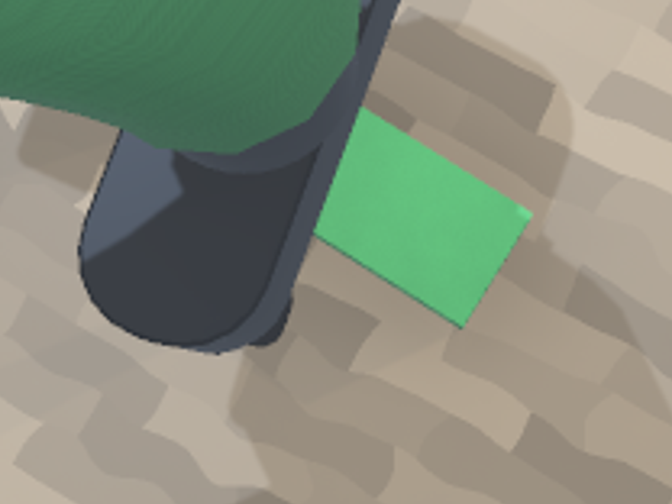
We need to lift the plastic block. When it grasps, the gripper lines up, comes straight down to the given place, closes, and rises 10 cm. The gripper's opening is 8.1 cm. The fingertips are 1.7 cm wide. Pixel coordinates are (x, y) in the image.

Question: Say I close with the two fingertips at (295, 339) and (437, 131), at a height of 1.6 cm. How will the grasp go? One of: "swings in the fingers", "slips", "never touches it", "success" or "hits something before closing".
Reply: success
